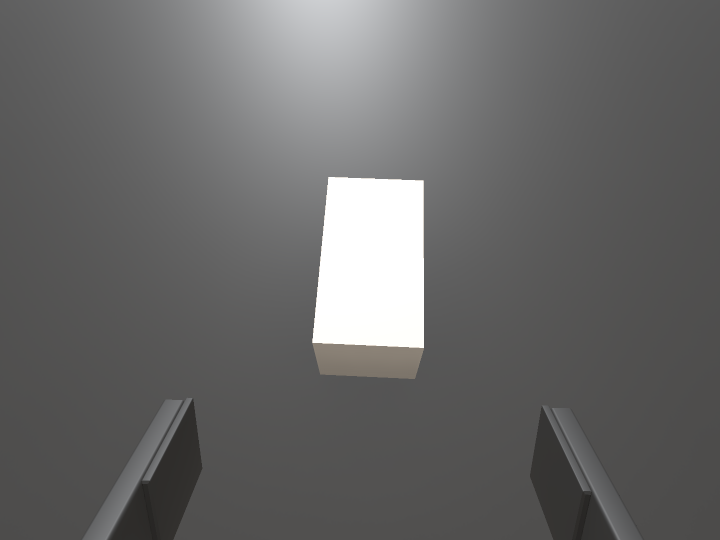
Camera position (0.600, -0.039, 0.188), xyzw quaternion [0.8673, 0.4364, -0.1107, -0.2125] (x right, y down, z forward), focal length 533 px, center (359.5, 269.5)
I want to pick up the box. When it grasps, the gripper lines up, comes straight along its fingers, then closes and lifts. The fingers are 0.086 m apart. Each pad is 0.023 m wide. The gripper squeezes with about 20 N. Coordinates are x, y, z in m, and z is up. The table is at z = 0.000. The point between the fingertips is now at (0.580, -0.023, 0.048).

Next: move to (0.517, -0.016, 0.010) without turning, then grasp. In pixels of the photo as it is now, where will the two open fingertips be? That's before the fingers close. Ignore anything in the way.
(160, 300) and (394, 304)

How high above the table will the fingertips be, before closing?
0.010 m

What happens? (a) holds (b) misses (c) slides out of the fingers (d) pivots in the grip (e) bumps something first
e
